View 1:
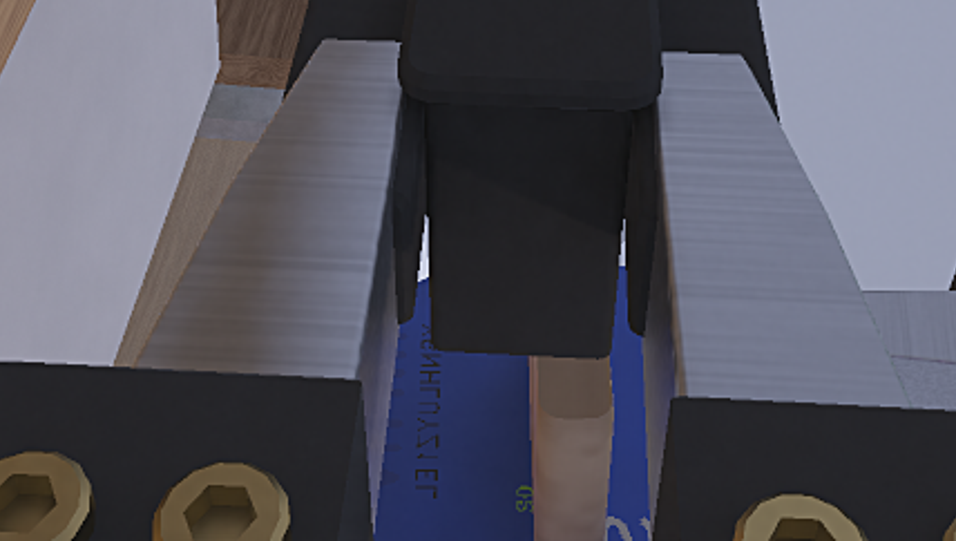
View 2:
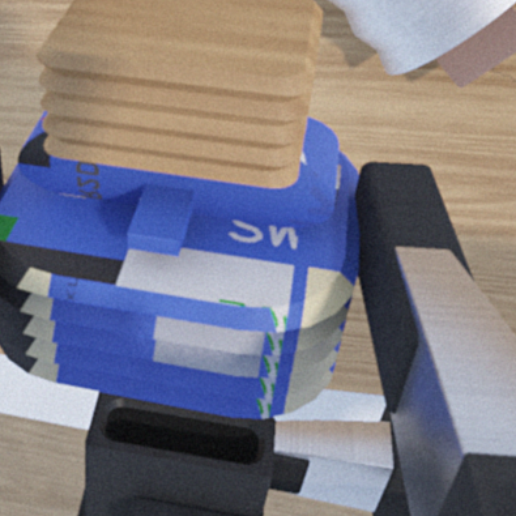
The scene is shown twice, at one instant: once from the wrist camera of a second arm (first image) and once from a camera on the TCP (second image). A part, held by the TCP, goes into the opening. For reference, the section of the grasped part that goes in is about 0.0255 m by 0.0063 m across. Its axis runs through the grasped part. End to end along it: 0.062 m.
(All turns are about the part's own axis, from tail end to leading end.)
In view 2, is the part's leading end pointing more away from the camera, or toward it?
away

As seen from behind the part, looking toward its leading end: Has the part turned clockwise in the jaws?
yes

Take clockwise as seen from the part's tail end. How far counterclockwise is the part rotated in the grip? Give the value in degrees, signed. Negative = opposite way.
-9
